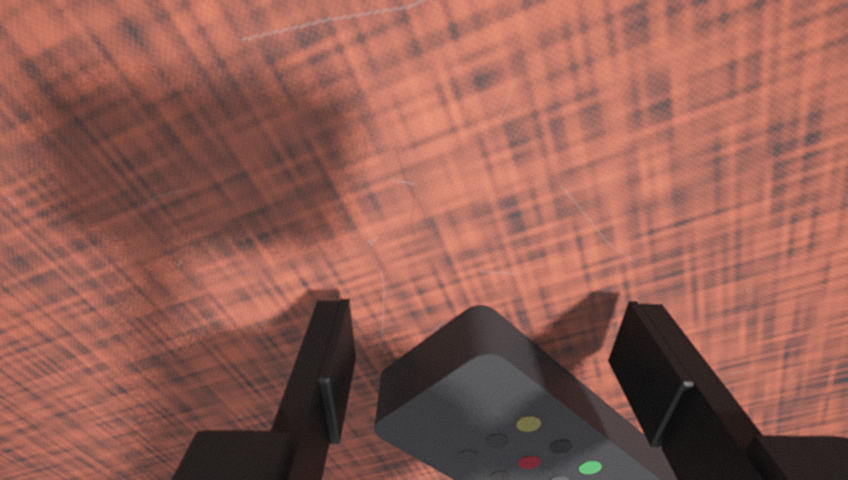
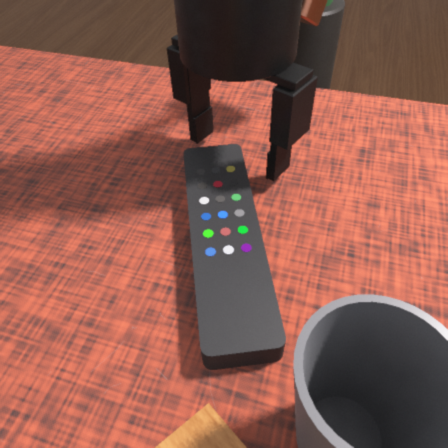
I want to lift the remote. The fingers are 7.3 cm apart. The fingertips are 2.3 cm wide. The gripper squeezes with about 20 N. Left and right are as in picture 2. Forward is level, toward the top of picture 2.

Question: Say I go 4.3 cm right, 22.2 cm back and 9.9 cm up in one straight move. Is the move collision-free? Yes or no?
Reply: No
